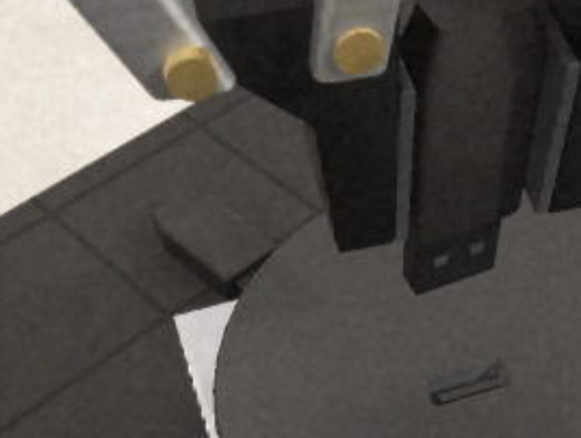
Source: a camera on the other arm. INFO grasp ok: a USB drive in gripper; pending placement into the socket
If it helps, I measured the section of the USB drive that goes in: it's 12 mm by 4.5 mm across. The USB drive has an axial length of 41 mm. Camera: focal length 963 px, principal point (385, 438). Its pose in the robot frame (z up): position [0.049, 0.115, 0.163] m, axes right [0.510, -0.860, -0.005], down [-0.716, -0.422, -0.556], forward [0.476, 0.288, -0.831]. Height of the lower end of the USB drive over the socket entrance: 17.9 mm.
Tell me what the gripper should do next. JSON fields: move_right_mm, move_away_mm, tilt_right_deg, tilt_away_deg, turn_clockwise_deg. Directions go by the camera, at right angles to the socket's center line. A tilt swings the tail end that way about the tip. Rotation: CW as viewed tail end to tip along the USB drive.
{"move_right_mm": 4.2, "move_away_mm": -4.9, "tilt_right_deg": -1, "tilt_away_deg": 2, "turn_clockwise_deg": 6}
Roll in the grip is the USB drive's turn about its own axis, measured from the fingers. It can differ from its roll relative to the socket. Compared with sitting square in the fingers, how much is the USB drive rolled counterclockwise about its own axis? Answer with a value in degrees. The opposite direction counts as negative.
10
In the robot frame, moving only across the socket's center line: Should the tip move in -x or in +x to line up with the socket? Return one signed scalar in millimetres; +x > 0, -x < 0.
-2.7
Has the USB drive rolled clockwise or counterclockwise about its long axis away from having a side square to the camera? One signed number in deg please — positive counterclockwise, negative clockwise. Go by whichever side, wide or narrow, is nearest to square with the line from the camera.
31
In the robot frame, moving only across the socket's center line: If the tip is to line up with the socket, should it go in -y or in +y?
-y
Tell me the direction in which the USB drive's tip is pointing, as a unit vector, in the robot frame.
[0.03, 0.04, -1.00]
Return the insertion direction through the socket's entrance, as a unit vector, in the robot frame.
[0.00, 0.00, -1.00]
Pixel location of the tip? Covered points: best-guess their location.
(448, 271)
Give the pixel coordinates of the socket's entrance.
(467, 381)
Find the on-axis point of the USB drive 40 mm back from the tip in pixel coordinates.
(475, 8)
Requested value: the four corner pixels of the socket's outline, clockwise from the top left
(421, 380), (500, 357), (514, 383), (434, 407)
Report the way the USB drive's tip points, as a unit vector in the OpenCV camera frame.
[-0.01, 0.52, 0.85]
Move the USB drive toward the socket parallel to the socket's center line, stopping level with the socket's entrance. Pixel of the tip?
(442, 354)
